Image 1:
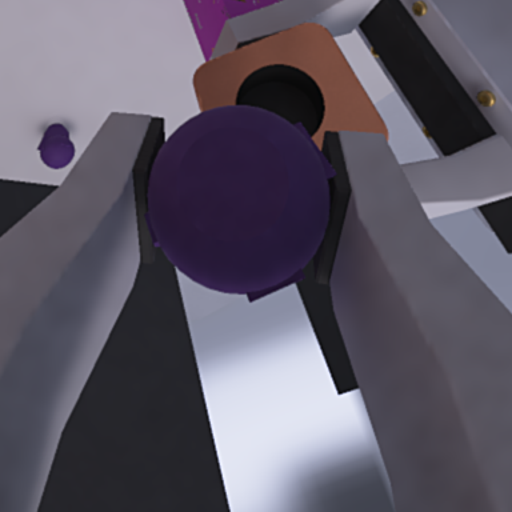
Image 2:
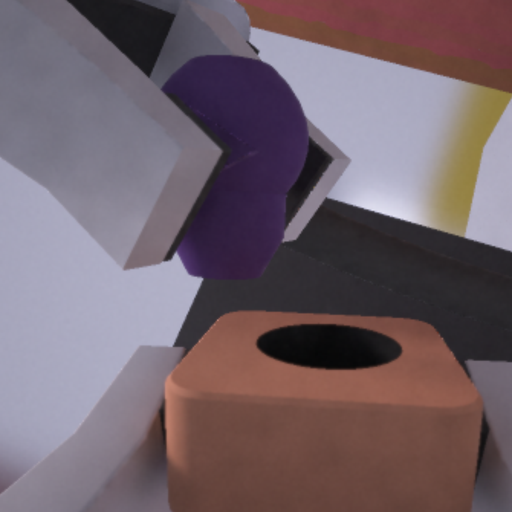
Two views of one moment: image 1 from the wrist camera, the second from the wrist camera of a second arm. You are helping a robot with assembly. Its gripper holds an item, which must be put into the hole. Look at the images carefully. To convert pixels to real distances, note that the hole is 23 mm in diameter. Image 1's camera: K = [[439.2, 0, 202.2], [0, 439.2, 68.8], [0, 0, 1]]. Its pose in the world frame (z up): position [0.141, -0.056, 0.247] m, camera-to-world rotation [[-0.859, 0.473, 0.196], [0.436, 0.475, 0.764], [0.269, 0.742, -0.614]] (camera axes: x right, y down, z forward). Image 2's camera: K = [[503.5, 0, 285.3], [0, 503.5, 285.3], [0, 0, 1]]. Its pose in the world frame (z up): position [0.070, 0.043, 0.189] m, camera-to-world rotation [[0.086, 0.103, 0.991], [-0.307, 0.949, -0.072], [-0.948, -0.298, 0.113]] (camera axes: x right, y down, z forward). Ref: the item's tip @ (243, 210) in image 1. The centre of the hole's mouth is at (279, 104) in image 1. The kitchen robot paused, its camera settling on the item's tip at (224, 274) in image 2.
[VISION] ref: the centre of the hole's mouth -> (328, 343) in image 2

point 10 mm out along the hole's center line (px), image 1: (283, 91)
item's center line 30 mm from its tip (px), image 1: (235, 190)
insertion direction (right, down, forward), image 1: [0.08, 0.40, 0.92]
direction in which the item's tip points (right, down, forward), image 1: [0.13, 0.40, 0.91]
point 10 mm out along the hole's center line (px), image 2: (331, 281)
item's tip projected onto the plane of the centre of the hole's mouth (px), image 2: (224, 307)
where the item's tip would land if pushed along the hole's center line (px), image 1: (243, 213)

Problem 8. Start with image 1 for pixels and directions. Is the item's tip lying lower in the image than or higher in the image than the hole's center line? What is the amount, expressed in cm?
lower, 2.7 cm

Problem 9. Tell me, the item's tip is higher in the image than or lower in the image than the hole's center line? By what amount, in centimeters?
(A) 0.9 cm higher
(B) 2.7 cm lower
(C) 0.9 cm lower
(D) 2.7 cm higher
B

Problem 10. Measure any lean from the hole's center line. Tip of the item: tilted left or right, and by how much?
Right by 3°

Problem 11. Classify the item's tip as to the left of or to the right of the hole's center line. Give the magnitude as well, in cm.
left, 1.0 cm

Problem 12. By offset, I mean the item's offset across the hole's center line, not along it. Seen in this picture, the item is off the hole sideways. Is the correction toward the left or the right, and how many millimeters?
Toward the right, 10 mm

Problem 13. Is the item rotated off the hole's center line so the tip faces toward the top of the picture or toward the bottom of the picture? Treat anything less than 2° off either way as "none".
none

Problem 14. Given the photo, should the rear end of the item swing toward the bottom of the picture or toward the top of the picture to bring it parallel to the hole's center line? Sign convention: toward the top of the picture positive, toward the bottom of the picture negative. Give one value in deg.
0
